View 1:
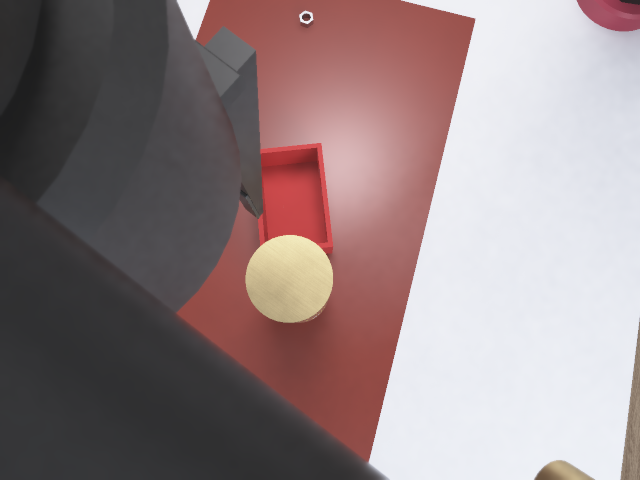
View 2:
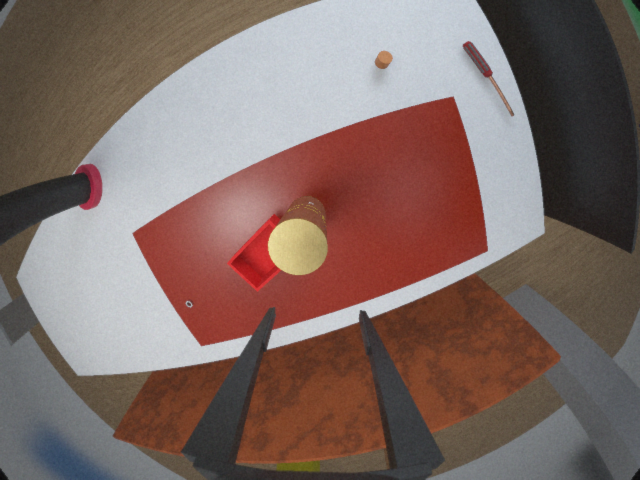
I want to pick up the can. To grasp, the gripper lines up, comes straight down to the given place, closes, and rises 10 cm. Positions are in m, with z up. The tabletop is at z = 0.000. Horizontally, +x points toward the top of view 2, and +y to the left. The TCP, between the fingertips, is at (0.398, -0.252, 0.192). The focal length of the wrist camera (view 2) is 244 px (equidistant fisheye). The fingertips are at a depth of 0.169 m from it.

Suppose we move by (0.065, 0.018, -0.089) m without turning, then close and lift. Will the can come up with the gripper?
No.

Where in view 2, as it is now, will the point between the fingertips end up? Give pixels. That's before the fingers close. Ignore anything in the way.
(300, 200)

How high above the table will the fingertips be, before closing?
0.103 m

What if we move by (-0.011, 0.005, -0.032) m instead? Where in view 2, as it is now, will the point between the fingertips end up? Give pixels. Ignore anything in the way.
(312, 302)

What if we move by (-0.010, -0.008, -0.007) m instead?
(328, 319)

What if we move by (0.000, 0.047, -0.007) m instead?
(255, 305)

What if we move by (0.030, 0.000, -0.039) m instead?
(318, 253)

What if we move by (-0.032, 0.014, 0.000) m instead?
(300, 345)

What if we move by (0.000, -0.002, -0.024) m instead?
(320, 296)

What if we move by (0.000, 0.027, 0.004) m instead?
(278, 316)

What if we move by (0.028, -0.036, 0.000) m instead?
(370, 278)
